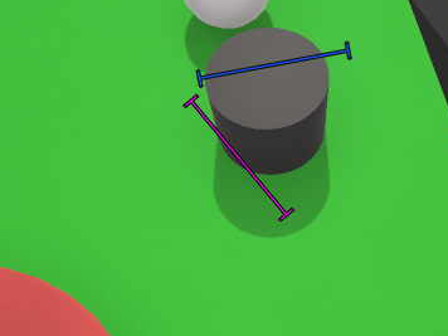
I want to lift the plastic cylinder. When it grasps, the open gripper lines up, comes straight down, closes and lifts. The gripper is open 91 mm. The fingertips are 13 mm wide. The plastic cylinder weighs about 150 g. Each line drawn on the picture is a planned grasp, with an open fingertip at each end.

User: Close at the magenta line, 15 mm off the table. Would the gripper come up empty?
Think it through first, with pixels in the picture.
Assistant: Open fingertips: (191, 100) and (286, 214)
Way in: clear.
The fingers overlap it by 36 mm from their tips.
They meet a corner or a slope.
That's too steep for friction to hold.
Answer: Yes.
